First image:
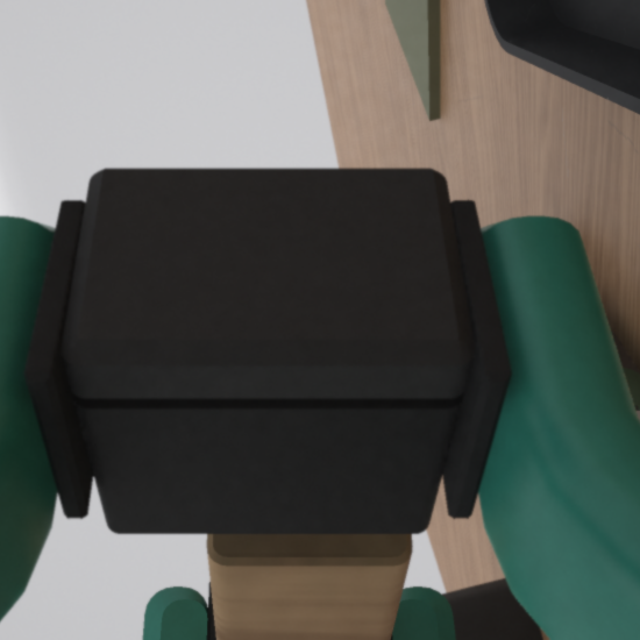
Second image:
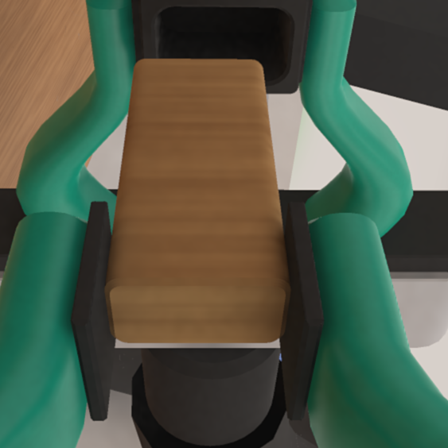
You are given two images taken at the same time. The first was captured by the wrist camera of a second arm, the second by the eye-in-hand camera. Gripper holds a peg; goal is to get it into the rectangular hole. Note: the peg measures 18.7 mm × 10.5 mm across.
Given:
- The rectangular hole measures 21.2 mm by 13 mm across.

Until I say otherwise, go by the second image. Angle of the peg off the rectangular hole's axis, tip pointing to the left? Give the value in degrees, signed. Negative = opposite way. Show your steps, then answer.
Tip at (198, 88)
30 mm back along its center line: (198, 228)
If it were straight, that would be at (198, 228)
The difference has a component of 0.0 px to the left
At about 8.57 px/mm, that's 0.0 / 8.57 = 0.0 mm
Its back end leans asin(0.0 / 30) = 0° that way
Answer: 0
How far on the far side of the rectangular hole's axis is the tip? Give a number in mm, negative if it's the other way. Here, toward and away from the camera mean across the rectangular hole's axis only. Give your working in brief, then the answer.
Tip at (198, 88), rectangular hole at (222, 47)
Gap along the axis ≈ 10.5 mm
Pushed straight in, it lands at (198, 52)
Its miss has a component of 4.8 px further from the camera
Scale that way ≈ 5.68 px/mm
Offset = 4.8 / 5.68 = 0.8 mm
Answer: 0.8
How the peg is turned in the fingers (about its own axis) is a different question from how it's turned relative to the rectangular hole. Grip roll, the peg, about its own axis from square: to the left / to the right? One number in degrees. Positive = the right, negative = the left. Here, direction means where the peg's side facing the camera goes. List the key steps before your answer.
Across its tip, its midline runs from (139, 88) to (257, 89)
Square in the fingers, that would run from (139, 88) to (257, 89)
So it's rolled about 0°
Answer: 0
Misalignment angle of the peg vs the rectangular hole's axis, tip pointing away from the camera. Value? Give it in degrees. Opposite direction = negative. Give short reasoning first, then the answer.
If it were straight, the peg would be seen about 32° from end-on
It's seen about 32° from end-on
Its back end leans 32 - 32 = 0°
Answer: 0
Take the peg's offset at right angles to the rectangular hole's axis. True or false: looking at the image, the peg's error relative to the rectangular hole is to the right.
False
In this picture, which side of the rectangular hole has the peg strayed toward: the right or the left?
It has strayed toward the left.
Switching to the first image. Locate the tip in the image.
(308, 509)
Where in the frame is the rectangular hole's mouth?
(268, 440)
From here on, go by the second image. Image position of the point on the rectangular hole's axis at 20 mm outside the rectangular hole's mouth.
(225, 120)
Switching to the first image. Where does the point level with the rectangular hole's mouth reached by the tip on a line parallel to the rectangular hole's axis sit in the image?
(312, 450)
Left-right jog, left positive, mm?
3.8 mm
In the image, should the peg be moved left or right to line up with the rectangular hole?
Left
